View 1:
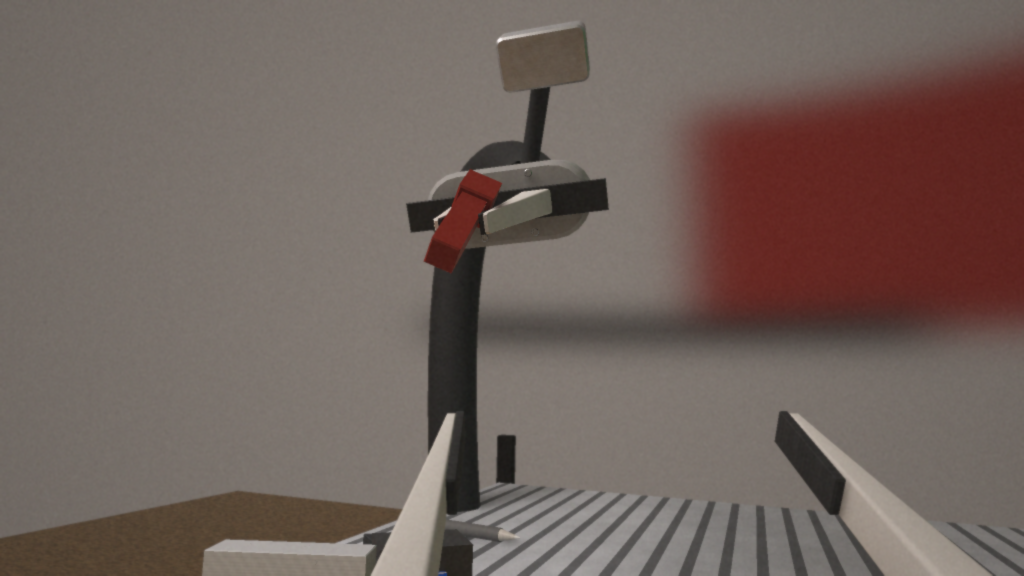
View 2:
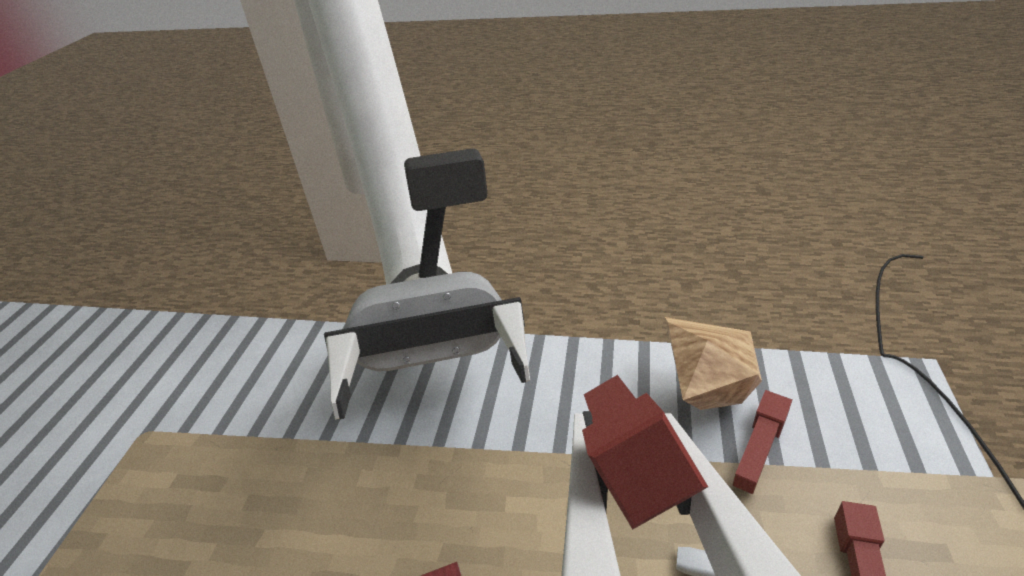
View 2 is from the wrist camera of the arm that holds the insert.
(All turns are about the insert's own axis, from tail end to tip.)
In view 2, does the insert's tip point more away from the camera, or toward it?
away
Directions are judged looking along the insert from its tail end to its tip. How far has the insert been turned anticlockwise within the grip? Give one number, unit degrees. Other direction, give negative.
31
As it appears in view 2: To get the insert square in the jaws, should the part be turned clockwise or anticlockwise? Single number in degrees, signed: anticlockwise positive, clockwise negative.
-31
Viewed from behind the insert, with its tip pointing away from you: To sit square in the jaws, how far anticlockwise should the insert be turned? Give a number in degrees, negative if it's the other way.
-31
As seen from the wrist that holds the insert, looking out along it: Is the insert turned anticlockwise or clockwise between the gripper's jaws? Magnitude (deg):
anticlockwise, 31°
